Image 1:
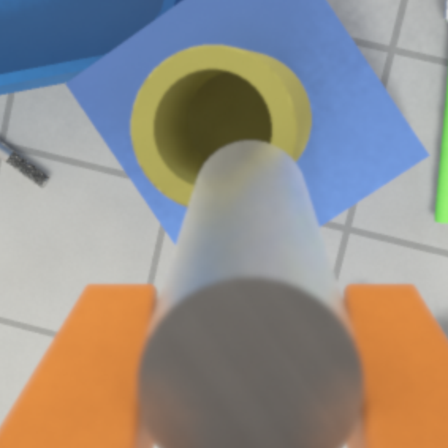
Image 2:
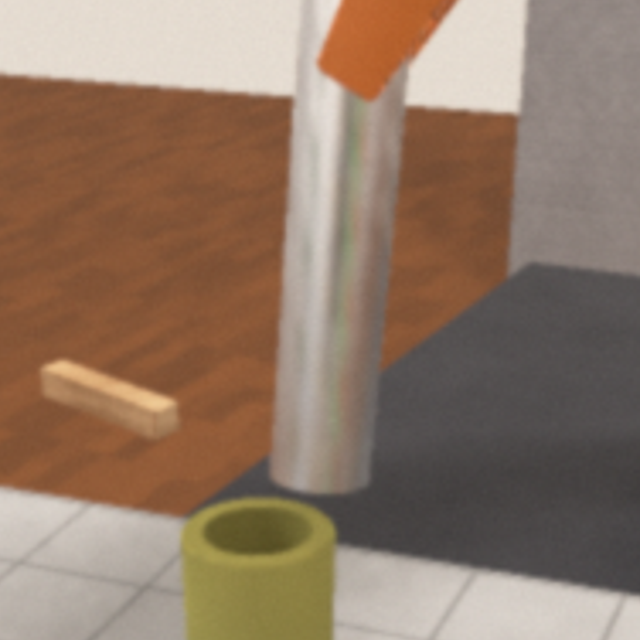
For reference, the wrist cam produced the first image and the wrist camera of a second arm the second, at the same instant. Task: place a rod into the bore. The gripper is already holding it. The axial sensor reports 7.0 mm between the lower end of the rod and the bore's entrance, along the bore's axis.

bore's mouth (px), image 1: x=212, y=129
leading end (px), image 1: x=250, y=195
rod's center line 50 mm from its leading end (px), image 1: x=250, y=283
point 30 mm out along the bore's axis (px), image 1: x=176, y=140
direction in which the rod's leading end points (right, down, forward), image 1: [0.00, -0.19, 0.98]
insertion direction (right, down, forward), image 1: [0.11, -0.13, 0.99]
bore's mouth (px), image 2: x=257, y=530
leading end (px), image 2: x=319, y=477
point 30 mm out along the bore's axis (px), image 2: x=252, y=353
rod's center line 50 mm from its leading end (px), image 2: x=345, y=154
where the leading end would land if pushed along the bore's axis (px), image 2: x=319, y=516
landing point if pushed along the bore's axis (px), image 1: x=255, y=190

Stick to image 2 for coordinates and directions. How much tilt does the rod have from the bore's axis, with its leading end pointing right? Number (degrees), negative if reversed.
-5

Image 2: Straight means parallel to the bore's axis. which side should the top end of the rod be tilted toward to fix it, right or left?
left

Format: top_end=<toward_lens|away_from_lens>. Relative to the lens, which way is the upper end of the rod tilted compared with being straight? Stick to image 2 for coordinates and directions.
top_end=away_from_lens

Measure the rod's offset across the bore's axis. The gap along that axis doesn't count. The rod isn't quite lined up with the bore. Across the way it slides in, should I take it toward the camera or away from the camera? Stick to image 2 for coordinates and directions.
toward

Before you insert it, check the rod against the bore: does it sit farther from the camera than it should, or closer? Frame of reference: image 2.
Farther

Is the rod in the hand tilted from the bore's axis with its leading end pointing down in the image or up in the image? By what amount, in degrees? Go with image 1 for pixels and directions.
up, 4 deg

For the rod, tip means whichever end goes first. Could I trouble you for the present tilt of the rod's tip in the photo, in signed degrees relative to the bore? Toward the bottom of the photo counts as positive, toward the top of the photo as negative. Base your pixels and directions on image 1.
-4°
